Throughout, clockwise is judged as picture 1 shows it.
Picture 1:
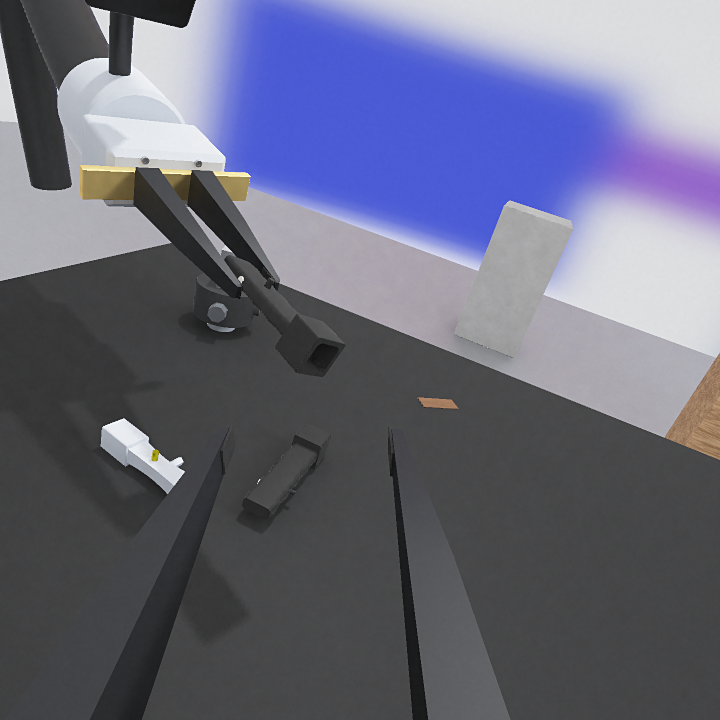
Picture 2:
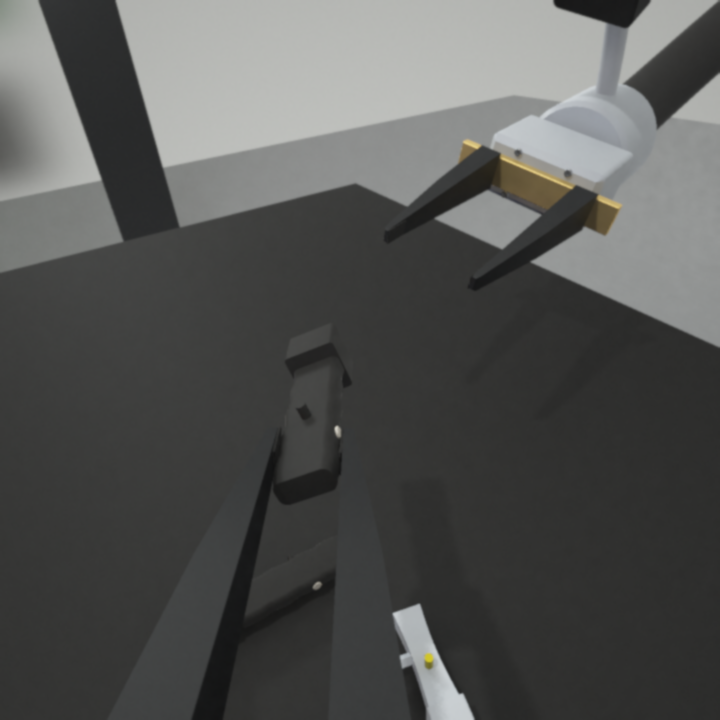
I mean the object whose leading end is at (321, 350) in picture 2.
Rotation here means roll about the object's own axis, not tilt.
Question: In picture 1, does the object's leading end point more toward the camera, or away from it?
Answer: toward

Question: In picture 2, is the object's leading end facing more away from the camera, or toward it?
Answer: away

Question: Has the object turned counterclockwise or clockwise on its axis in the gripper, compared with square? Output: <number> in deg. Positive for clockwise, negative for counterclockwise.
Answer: 24
